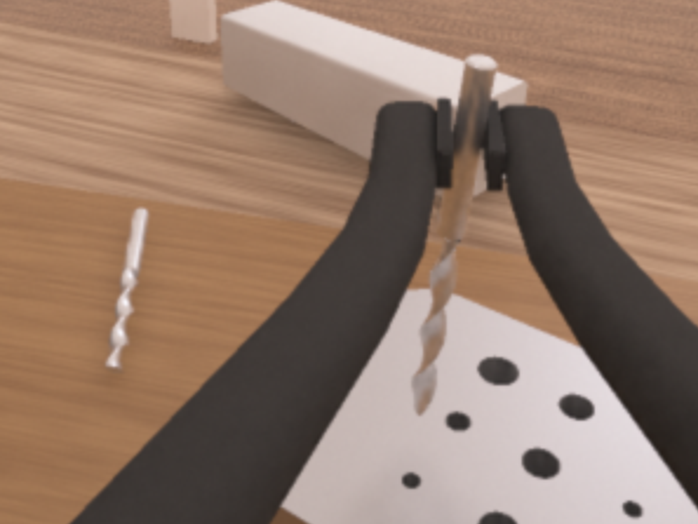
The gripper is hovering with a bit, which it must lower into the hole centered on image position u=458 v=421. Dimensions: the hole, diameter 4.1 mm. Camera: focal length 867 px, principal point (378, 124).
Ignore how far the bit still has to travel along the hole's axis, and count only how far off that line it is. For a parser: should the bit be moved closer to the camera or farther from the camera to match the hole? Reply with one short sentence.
It should be moved farther from the camera.
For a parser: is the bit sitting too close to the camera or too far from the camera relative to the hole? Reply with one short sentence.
It is too close to the camera.
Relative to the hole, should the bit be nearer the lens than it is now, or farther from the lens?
Farther
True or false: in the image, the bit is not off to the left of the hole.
False
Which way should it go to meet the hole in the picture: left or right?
Right
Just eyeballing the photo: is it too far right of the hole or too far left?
It's too far left.
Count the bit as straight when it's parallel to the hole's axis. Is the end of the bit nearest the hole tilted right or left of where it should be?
left
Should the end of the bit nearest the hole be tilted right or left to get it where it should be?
right
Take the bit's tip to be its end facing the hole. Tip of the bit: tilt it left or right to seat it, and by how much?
Right by 3.9°
